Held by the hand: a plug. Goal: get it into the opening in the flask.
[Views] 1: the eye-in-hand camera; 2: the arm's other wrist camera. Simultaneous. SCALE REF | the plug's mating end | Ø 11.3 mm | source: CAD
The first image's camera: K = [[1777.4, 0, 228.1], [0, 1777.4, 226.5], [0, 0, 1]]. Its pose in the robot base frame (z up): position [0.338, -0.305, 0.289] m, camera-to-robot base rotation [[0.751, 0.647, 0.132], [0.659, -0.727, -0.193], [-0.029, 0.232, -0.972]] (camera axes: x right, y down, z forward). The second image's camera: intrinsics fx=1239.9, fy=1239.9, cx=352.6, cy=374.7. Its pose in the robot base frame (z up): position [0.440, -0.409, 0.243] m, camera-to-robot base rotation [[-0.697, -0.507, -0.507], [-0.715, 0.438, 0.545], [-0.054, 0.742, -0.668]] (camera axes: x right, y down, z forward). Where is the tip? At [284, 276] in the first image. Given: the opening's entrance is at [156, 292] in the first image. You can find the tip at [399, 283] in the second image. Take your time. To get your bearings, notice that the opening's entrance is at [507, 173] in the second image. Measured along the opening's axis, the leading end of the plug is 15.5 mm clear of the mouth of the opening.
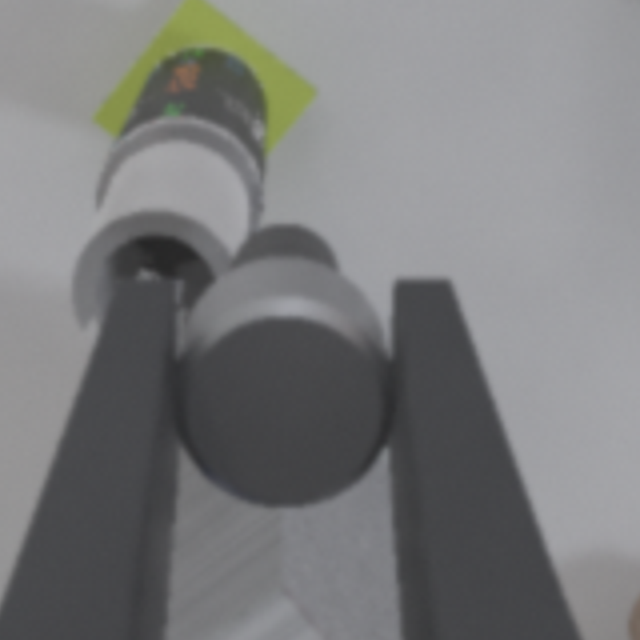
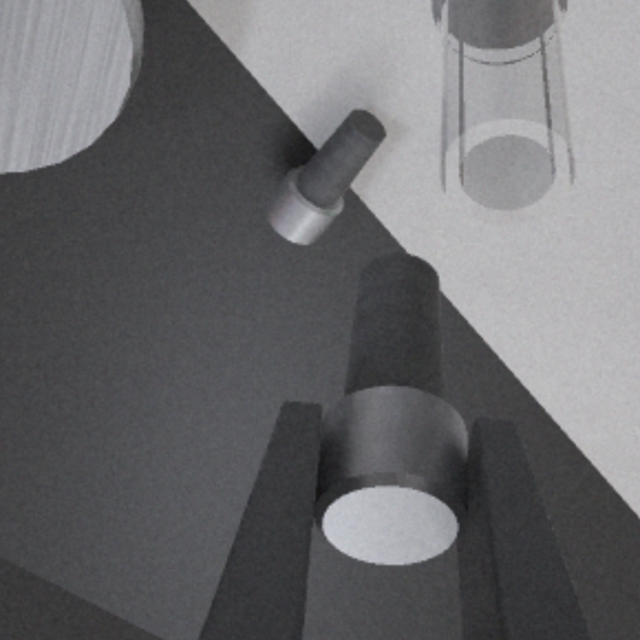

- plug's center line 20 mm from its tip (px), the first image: [284, 342]
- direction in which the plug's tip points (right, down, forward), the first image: [0.03, -0.23, 0.97]
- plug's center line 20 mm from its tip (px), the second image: [394, 408]
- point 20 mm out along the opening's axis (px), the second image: [512, 283]
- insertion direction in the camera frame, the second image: [0.05, -0.74, 0.67]
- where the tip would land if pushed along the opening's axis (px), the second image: [402, 200]
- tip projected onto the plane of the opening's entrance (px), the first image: [284, 235]

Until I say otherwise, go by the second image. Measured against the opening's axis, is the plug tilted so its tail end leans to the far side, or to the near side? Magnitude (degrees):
0°

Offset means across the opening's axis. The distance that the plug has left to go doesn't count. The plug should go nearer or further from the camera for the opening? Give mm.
Nearer, 4 mm.

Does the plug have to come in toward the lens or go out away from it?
in

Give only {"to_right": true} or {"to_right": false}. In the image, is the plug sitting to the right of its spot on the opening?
{"to_right": false}

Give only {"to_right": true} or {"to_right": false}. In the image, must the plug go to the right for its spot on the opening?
{"to_right": true}

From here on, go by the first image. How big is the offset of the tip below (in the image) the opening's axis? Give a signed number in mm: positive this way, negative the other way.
-6

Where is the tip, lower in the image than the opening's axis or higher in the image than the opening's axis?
higher
